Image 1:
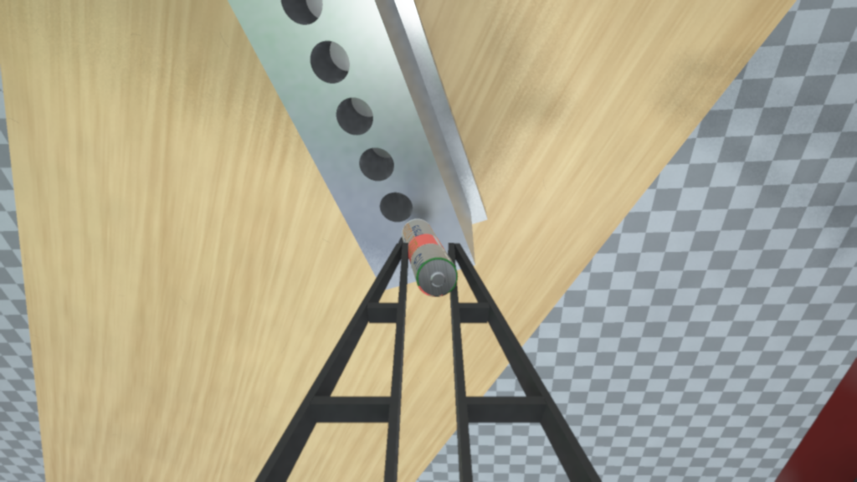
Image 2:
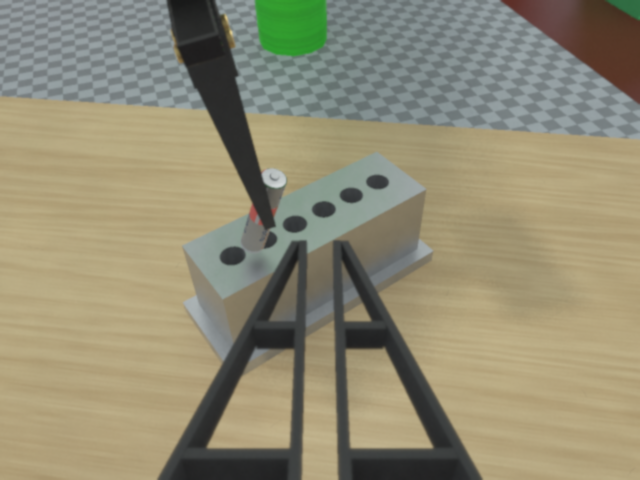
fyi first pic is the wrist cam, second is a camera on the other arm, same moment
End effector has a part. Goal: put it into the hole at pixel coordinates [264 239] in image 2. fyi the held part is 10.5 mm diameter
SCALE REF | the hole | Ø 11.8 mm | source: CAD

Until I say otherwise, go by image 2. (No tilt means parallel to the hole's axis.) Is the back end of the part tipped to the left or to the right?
right
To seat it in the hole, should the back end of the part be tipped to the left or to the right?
left
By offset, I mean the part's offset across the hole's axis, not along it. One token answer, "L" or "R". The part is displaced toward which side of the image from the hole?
L
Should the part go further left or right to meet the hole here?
right
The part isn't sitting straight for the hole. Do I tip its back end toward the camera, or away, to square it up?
Away
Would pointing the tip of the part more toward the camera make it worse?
No
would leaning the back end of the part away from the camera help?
yes
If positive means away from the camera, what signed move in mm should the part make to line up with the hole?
+8.2 mm
